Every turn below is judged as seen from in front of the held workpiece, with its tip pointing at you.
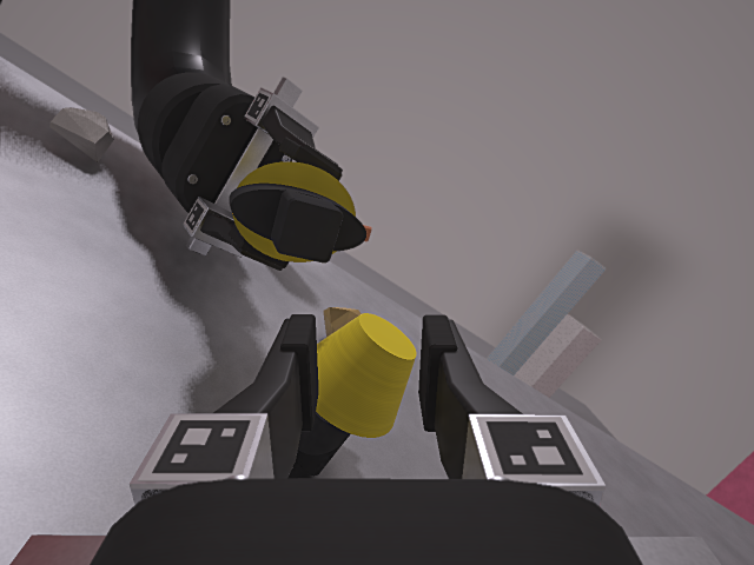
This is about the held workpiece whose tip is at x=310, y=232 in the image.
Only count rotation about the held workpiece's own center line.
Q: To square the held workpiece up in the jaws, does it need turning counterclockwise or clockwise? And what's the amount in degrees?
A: 16° clockwise

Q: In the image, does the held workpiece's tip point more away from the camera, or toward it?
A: toward
